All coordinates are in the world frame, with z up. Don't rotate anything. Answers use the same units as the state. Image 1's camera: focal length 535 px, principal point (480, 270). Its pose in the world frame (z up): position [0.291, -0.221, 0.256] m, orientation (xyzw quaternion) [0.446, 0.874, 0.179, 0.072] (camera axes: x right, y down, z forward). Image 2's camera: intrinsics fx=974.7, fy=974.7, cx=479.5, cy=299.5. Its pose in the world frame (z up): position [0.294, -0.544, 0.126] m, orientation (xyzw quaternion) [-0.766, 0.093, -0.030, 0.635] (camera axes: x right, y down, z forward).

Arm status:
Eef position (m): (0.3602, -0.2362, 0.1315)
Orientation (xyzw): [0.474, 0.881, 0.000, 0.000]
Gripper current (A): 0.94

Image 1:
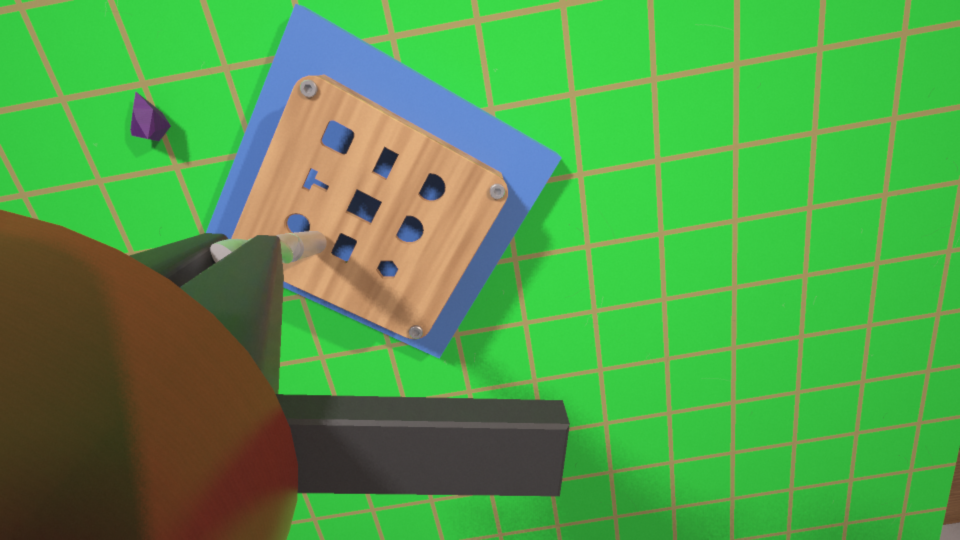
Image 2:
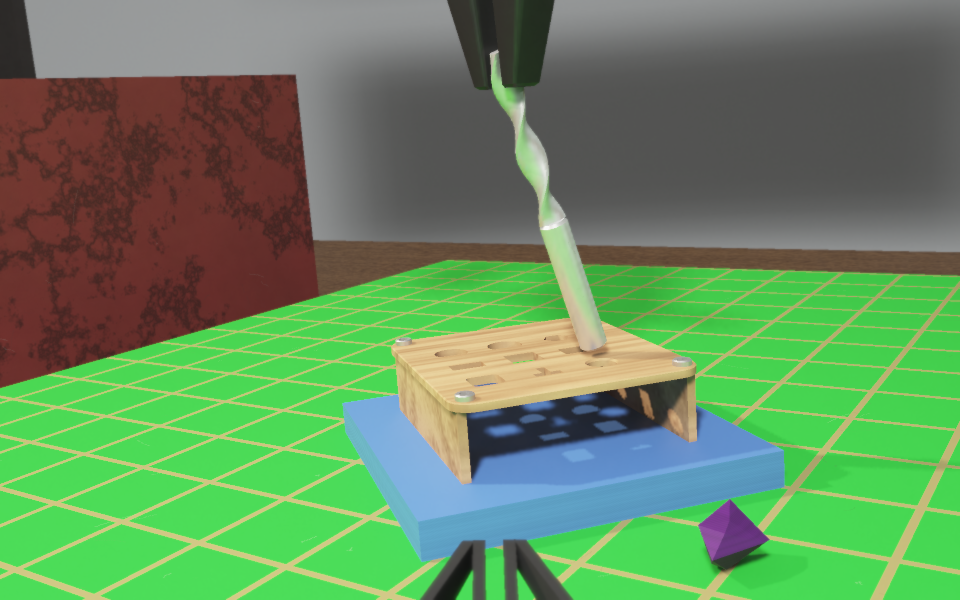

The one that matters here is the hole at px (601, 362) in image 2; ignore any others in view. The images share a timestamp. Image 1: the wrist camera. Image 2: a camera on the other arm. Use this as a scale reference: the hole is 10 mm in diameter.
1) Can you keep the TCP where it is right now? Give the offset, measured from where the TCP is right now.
(0.0000, 0.0000, 0.0000)
